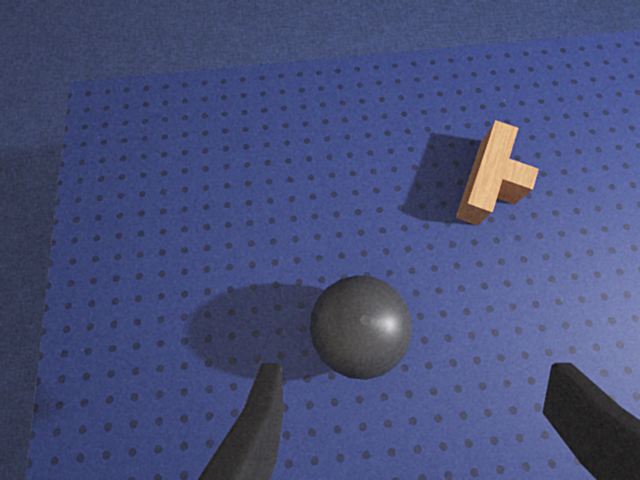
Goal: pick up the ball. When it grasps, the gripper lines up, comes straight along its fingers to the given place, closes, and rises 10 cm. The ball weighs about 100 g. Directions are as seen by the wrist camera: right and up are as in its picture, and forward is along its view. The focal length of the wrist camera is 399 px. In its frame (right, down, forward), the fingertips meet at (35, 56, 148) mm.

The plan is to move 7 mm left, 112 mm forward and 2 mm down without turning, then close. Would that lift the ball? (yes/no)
yes
